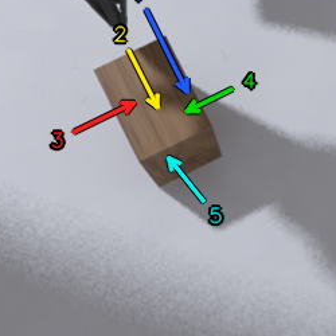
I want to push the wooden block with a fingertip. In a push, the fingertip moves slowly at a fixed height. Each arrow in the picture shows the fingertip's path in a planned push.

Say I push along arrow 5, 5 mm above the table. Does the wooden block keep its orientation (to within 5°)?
No
